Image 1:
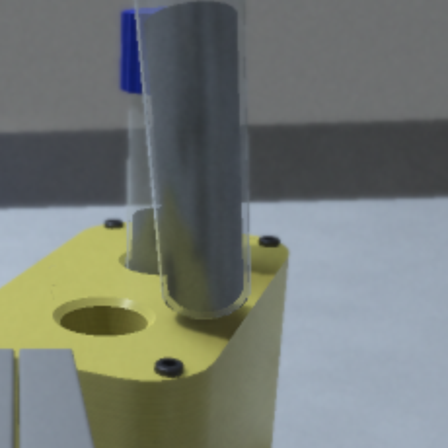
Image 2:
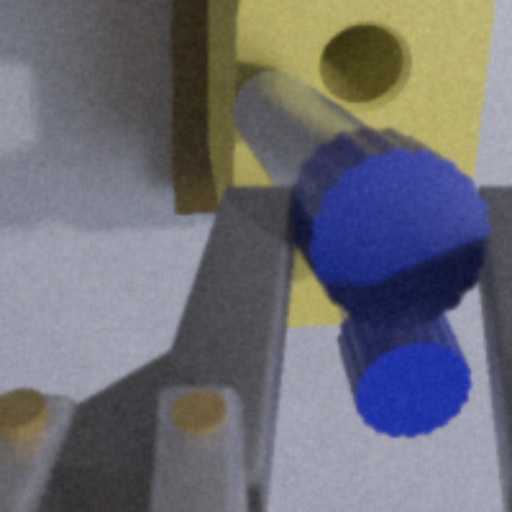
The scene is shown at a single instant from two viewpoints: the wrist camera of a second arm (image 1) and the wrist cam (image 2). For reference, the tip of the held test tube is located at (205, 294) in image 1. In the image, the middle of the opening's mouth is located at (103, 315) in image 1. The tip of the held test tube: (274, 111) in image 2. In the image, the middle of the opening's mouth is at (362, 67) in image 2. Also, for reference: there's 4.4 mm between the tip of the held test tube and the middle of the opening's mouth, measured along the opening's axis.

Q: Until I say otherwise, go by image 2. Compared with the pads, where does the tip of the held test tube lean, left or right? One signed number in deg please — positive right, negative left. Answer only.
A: -14
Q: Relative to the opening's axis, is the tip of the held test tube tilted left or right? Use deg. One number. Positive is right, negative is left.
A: -7
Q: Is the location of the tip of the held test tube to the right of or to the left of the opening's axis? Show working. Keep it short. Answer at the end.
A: Tip at (274, 111), opening at (362, 67)
Gap along the axis ≈ 4.4 mm
Pushed straight in, it lands at (271, 101)
Its miss has a component of 97.3 px left
Scale that way ≈ 5.41 px/mm
Offset = 97.3 / 5.41 = 18.0 mm
So: left
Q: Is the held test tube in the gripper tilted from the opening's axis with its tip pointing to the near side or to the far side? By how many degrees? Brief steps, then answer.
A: Tip at (274, 111)
50 mm back along its center line: (326, 163)
If it were straight, that would be at (321, 266)
The difference has a component of 84.4 px to the near side
At about 5.98 px/mm, that's 84.4 / 5.98 = 14.1 mm
Its tail end leans asin(14.1 / 50) = 16° that way, so its tip points to the far side
So: 16 degrees to the far side
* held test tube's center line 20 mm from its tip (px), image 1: (200, 199)
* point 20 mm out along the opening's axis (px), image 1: (104, 209)
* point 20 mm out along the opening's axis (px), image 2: (386, 115)
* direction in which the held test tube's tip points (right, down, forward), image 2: [-0.20, -0.14, 0.97]
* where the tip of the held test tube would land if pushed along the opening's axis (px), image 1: (204, 317)
